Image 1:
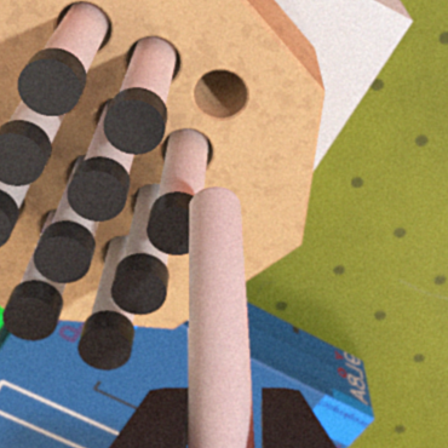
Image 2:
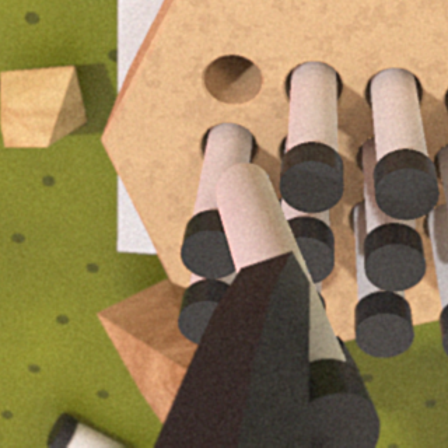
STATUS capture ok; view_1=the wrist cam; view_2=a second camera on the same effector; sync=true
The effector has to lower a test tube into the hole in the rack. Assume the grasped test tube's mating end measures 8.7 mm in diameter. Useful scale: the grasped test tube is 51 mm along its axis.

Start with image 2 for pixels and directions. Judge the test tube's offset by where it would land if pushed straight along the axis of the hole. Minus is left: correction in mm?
-4.2 mm

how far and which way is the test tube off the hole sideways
4.2 mm right

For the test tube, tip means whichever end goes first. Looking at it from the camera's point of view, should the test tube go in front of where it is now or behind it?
behind

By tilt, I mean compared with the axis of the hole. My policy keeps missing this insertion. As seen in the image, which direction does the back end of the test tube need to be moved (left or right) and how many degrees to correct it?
Left, 14 degrees

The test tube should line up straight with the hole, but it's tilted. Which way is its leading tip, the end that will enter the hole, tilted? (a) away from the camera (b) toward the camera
a
